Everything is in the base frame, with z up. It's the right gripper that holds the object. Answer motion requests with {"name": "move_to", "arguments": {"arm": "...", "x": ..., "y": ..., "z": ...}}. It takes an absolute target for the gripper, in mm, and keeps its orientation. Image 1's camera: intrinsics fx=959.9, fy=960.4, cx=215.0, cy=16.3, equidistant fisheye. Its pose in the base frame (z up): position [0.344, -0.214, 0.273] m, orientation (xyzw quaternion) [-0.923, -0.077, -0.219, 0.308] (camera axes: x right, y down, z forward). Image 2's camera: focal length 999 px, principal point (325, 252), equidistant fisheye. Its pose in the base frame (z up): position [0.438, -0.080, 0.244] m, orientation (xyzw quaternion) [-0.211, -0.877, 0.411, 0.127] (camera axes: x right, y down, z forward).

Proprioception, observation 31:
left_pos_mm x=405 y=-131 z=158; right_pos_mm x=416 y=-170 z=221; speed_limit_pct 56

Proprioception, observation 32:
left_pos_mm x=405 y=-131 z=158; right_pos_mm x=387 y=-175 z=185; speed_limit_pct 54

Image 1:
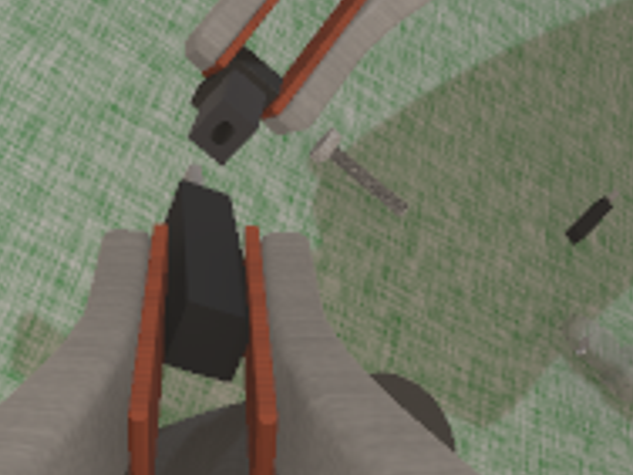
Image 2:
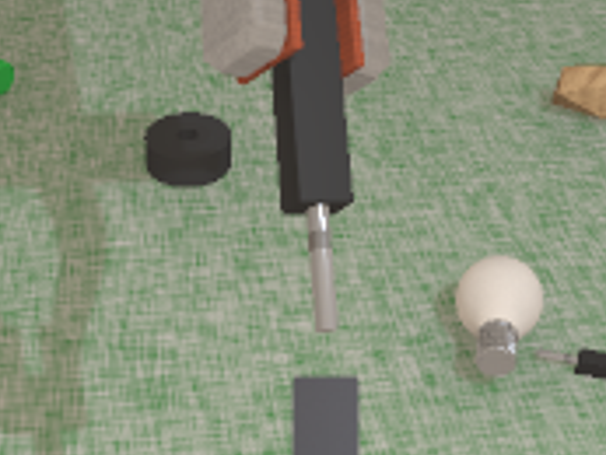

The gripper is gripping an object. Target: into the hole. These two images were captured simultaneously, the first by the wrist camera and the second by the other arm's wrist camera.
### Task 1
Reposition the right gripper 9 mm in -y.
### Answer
{"name": "move_to", "arguments": {"arm": "right", "x": 387, "y": -184, "z": 185}}
